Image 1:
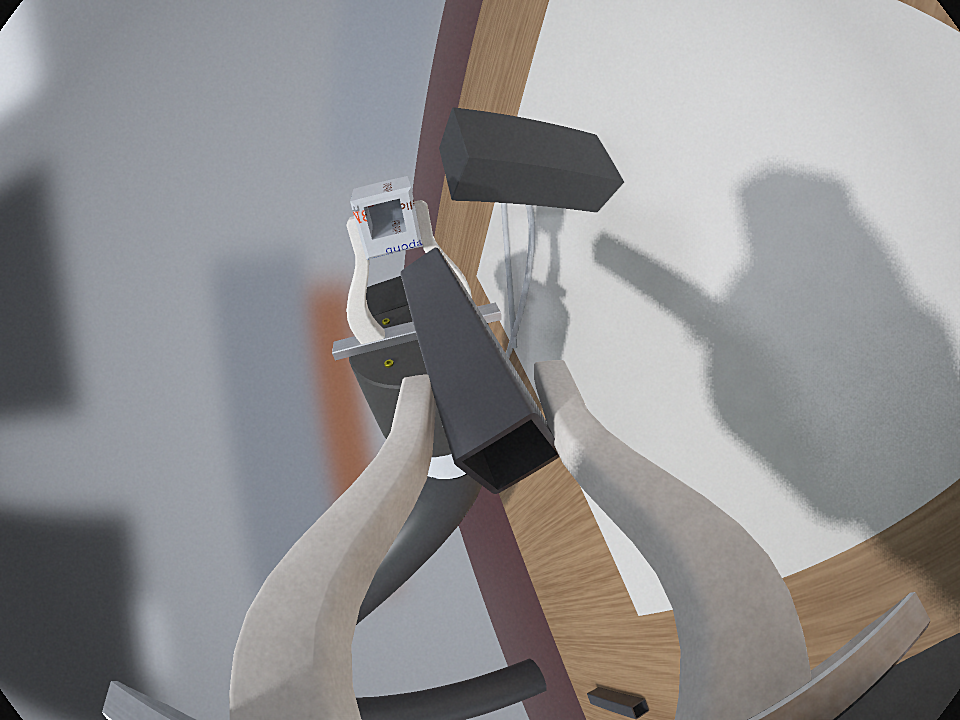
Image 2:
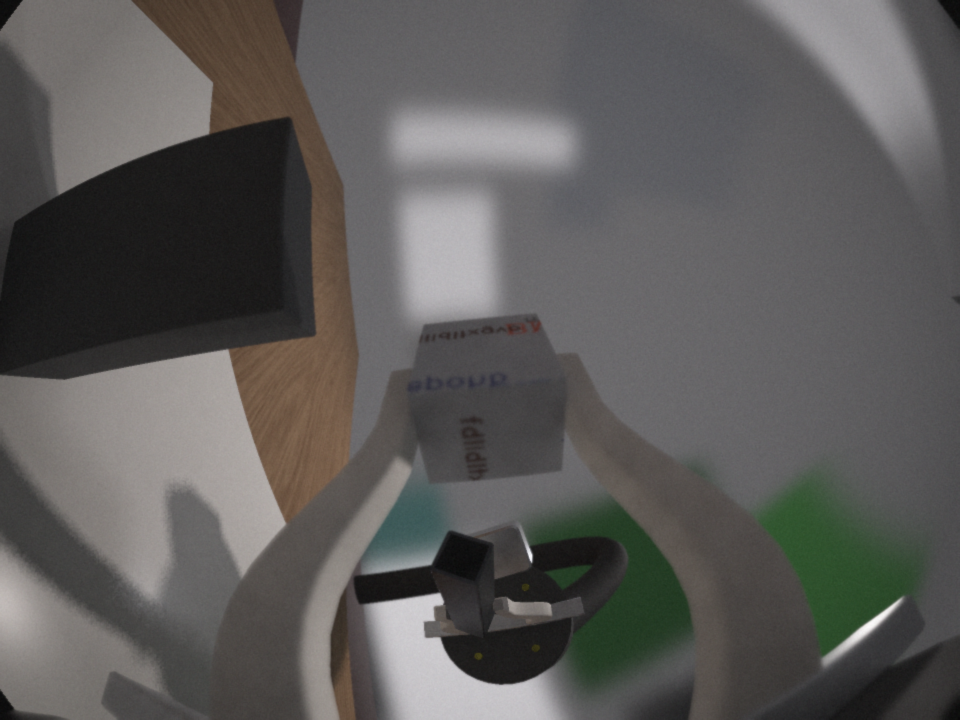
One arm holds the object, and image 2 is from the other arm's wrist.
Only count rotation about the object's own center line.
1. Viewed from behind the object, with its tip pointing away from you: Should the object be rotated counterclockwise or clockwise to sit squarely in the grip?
Clockwise
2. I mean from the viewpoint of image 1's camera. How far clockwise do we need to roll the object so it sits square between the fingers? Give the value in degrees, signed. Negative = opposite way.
+24
